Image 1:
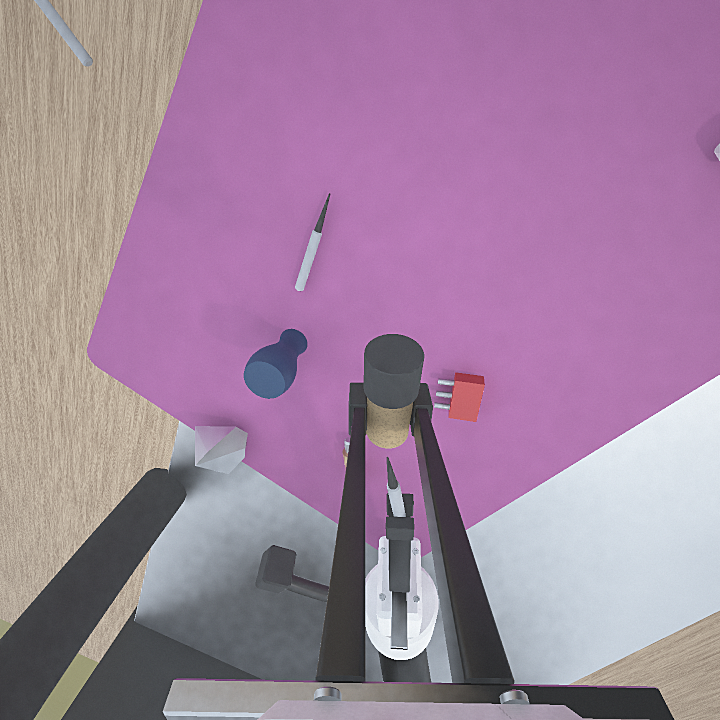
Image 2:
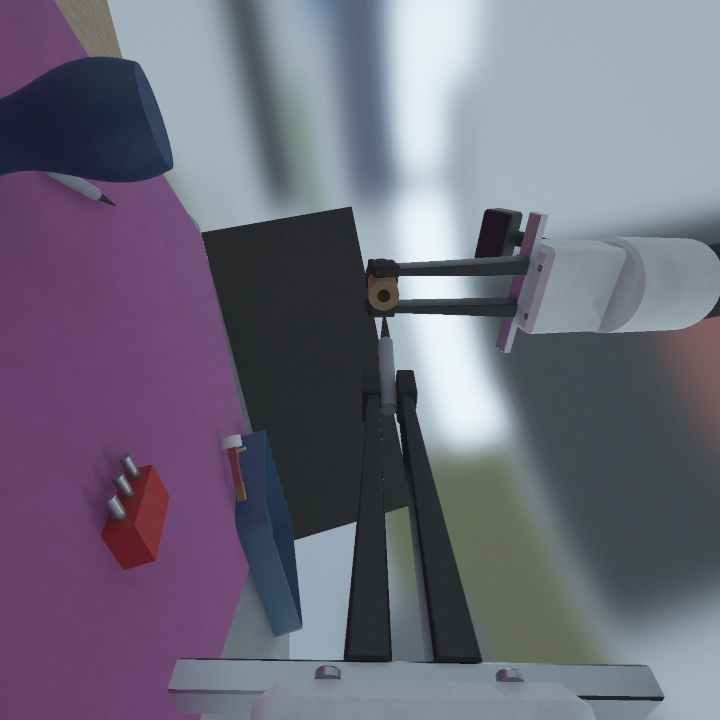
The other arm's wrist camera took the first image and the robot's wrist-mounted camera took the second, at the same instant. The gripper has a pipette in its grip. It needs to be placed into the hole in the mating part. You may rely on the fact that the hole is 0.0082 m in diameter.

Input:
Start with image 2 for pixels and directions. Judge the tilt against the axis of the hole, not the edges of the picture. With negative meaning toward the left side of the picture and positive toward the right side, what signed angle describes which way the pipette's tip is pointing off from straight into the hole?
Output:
+2°

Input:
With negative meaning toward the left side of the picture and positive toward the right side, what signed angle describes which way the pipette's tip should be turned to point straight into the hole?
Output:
-2°

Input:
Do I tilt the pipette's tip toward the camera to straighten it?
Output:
No.

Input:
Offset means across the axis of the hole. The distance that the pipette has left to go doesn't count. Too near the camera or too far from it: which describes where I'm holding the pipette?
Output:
Too far from it.

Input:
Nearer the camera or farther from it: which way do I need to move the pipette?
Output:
Nearer the camera.

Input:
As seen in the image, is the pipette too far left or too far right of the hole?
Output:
Too far left
